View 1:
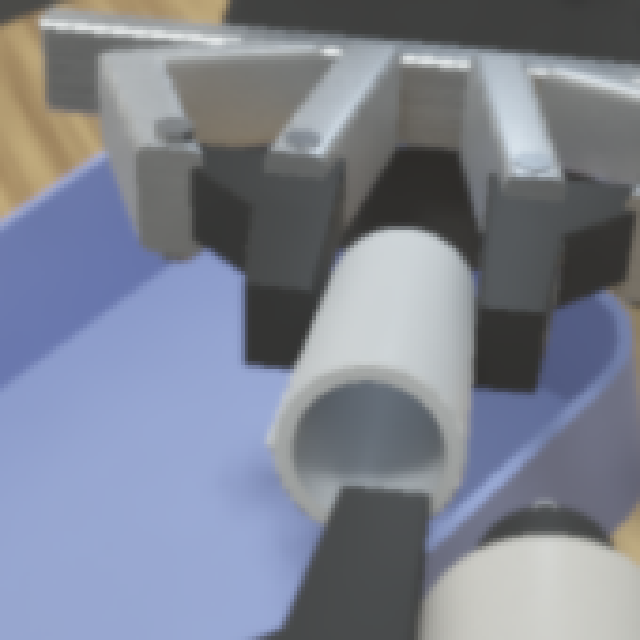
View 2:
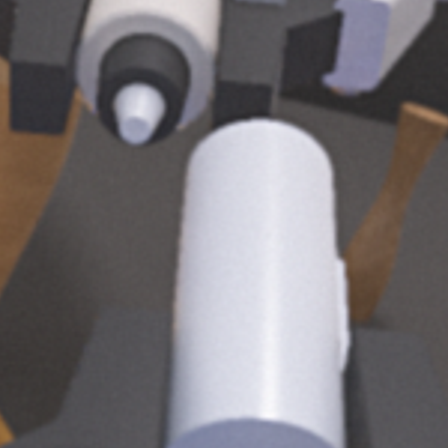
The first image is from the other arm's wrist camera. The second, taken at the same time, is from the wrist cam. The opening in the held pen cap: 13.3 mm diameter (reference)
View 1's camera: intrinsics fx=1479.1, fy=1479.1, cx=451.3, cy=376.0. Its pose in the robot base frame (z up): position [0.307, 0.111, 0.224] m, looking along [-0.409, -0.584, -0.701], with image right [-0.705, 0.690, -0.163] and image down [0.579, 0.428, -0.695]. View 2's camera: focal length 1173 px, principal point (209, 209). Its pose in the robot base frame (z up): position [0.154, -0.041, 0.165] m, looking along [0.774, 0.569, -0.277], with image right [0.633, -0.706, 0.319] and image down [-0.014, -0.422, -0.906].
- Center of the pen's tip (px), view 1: (545, 521)
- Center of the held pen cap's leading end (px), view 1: (368, 453)
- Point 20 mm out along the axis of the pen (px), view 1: (544, 397)
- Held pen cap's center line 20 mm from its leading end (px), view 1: (387, 370)
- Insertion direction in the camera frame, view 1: [-0.05, 0.49, -0.87]
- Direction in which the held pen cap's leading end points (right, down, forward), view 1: [-0.04, 0.36, -0.93]
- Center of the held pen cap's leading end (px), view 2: (259, 176)
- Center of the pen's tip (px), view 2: (135, 129)
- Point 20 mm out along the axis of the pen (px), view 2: (119, 221)
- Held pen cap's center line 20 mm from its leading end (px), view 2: (256, 300)
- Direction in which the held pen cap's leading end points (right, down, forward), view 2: [0.05, -0.66, 0.75]
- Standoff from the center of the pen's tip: 8 mm
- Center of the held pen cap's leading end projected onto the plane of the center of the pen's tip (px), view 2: (259, 142)
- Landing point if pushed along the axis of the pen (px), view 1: (359, 505)
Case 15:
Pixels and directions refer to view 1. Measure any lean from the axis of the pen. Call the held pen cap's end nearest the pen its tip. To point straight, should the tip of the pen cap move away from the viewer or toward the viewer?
away
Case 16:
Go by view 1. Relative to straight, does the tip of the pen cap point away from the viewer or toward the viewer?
toward
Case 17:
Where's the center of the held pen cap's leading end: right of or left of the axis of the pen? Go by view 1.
Left
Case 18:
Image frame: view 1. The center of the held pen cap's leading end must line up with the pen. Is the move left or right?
Right
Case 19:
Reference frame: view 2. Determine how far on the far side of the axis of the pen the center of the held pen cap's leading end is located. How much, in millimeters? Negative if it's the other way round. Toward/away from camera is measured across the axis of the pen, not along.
0
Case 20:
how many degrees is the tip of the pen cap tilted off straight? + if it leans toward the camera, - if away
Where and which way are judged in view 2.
+8°
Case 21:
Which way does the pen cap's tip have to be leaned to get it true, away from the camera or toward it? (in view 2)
Away
